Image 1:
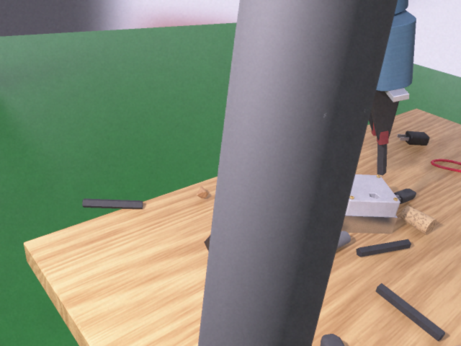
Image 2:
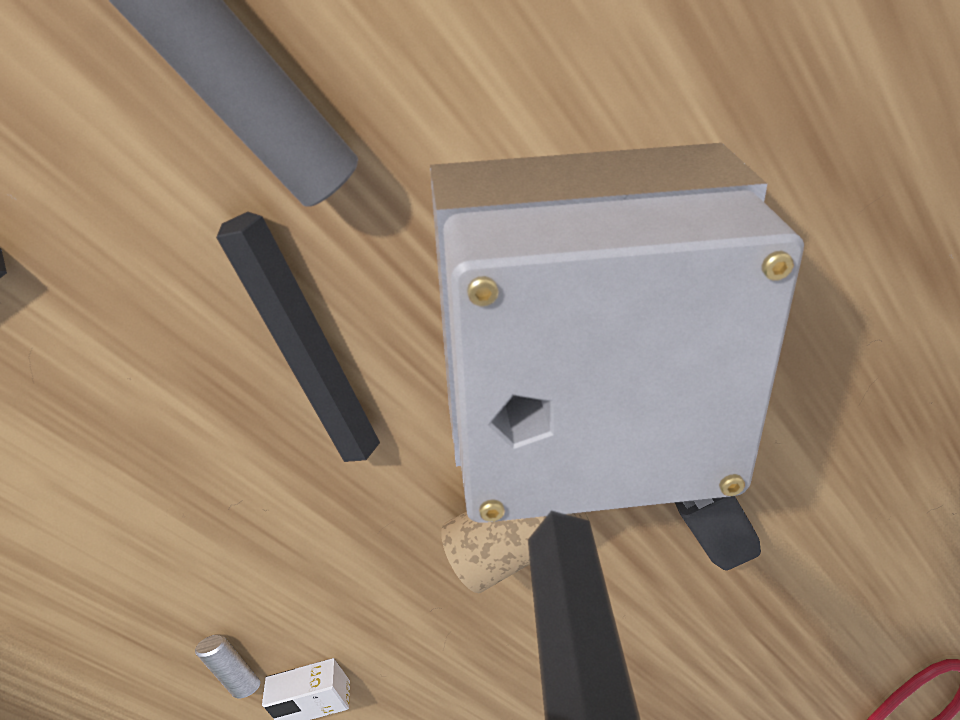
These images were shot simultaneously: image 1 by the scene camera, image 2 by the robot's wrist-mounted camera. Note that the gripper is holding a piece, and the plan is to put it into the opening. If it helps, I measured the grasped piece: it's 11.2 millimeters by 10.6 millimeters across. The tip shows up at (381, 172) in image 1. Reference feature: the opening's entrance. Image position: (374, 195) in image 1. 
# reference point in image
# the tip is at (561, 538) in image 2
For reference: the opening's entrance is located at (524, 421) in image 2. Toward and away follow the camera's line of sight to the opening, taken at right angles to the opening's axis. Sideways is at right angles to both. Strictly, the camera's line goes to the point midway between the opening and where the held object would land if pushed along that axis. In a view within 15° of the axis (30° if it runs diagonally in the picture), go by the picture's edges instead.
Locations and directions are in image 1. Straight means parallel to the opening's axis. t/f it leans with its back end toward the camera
true
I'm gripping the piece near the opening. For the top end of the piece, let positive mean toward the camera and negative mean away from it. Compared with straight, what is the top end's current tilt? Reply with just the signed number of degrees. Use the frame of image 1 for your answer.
13.8
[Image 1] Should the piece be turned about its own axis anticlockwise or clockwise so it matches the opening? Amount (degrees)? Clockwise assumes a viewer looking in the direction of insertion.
anticlockwise, 1.7°
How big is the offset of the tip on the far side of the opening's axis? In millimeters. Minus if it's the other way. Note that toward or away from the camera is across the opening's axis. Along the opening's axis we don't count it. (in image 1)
1.6
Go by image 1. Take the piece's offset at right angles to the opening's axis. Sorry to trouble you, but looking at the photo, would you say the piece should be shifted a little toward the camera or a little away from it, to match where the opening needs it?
toward
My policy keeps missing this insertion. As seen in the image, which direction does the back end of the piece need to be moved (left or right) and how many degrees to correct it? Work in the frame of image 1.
Right, 12.1 degrees
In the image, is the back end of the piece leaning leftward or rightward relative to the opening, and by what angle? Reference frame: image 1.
Leftward, 12.1°
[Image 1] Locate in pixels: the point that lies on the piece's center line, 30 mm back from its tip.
(381, 152)
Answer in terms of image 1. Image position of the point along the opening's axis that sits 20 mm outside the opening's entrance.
(378, 181)
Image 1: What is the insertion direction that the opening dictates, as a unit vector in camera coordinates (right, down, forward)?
[-0.10, 0.87, 0.49]
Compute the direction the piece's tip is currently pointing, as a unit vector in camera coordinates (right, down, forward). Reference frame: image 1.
[0.19, 0.79, 0.59]
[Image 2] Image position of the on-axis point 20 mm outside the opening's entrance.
(540, 488)
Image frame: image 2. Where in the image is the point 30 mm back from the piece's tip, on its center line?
(582, 653)
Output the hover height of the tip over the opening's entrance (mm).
31.9 mm
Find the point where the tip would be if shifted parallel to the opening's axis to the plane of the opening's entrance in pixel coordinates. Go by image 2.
(531, 422)
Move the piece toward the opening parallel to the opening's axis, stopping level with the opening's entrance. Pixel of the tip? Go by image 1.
(374, 194)
